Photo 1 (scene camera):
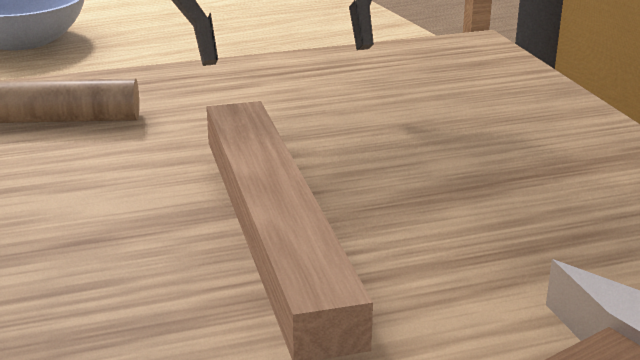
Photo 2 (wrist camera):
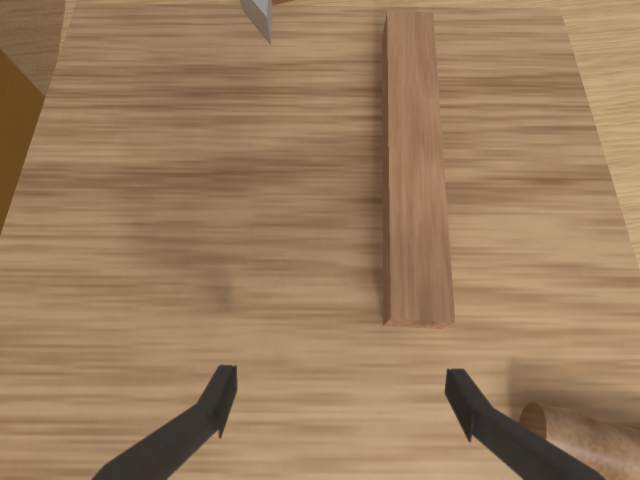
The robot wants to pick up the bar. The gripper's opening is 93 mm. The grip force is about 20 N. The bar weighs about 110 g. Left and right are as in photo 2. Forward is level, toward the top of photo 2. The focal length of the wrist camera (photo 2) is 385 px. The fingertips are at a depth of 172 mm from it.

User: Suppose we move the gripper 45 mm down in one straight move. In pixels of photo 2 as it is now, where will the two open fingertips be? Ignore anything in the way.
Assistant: (252, 379) and (420, 382)

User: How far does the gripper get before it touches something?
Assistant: About 38 mm
